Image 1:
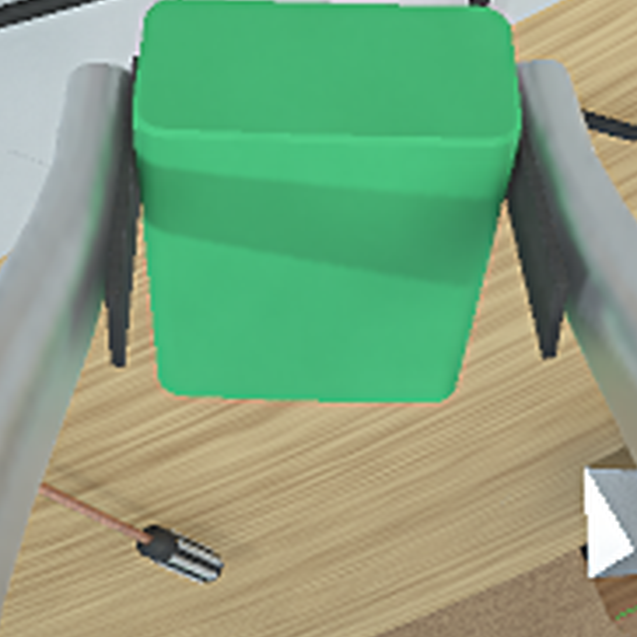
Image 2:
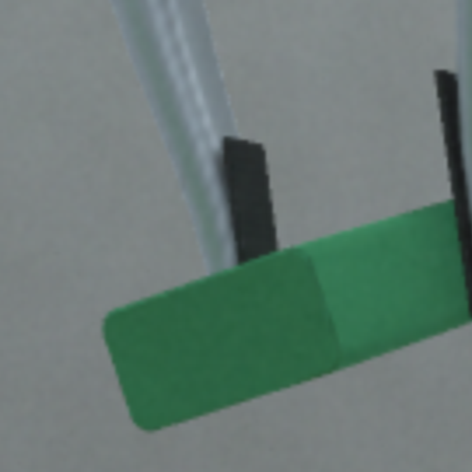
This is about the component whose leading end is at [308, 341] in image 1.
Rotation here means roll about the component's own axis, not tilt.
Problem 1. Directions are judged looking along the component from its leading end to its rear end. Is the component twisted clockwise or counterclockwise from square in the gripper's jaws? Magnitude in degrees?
3° counterclockwise

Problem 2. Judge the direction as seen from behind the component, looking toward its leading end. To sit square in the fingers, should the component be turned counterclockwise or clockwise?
counterclockwise

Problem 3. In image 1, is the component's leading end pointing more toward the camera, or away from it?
away
